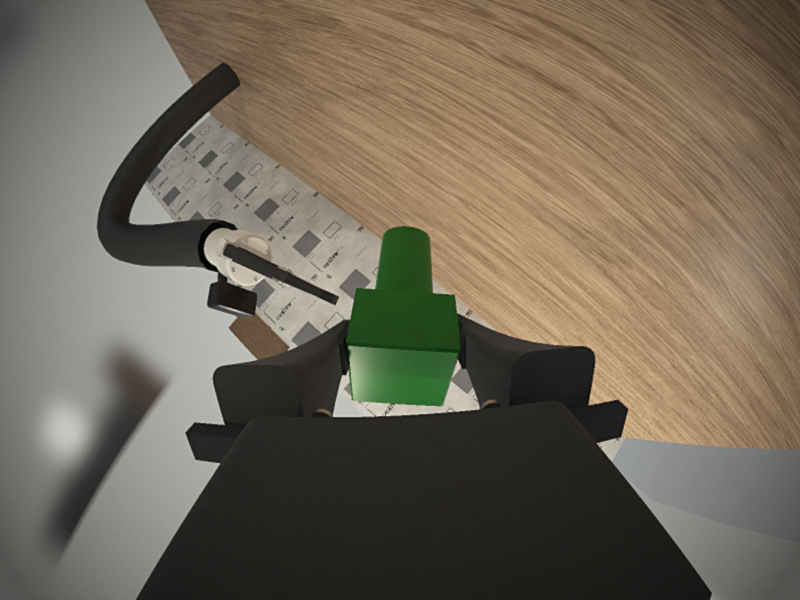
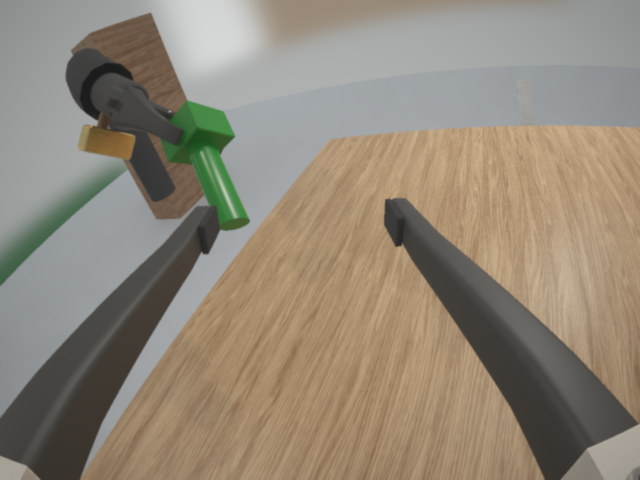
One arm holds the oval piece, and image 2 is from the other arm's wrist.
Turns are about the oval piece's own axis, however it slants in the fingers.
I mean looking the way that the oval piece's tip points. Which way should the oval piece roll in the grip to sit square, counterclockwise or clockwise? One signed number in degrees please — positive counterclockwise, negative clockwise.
6

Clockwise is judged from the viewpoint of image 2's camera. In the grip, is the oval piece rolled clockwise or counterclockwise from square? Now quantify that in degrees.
Counterclockwise, 6°

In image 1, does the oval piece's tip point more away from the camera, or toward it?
Away
